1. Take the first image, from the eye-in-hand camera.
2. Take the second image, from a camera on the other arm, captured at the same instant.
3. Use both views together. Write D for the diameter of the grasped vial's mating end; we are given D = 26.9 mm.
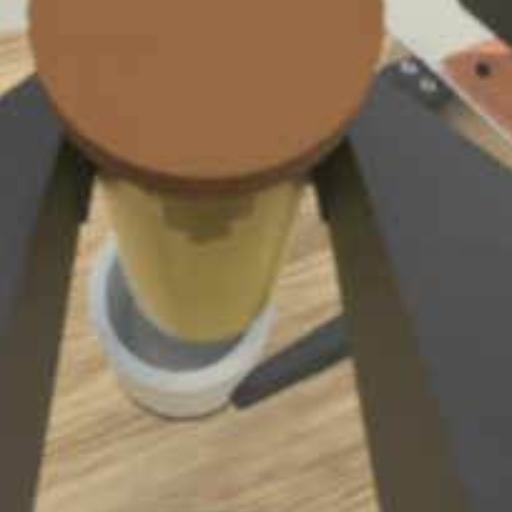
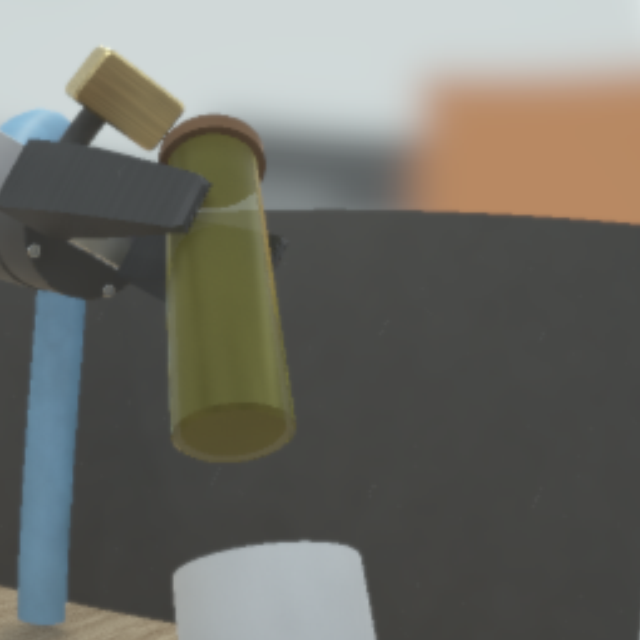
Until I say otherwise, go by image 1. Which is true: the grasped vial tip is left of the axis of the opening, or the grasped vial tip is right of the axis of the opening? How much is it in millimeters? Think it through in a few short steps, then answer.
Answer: Leading end at (202, 262), opening at (181, 291)
Gap along the axis ≈ 29.4 mm
Pushed straight in, it lands at (201, 298)
Its miss has a component of 20.4 px right
Scale that way ≈ 5.03 px/mm
Offset = 20.4 / 5.03 = 4.1 mm
=> 4.1 mm right
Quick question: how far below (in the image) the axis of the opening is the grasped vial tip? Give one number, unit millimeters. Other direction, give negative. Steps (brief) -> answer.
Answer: Leading end at (202, 262), opening at (181, 291)
Gap along the axis ≈ 29.4 mm
Pushed straight in, it lands at (201, 298)
Its miss has a component of 6.4 px down in the image
Scale that way ≈ 5.15 px/mm
Offset = 6.4 / 5.15 = 1.2 mm
=> +1.2
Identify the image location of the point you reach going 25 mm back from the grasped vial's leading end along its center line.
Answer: (202, 222)
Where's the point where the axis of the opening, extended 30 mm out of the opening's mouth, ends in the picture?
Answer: (178, 254)
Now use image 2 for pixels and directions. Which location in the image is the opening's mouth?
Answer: (267, 572)
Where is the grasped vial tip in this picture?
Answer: (234, 438)
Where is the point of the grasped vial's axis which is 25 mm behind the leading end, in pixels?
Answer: (225, 343)
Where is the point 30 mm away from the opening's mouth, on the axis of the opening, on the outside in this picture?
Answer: (250, 438)
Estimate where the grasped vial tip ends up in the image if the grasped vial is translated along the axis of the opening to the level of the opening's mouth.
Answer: (248, 571)
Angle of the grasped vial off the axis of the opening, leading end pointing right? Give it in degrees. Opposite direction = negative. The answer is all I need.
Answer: 0
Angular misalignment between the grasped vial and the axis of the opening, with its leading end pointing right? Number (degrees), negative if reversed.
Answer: 0
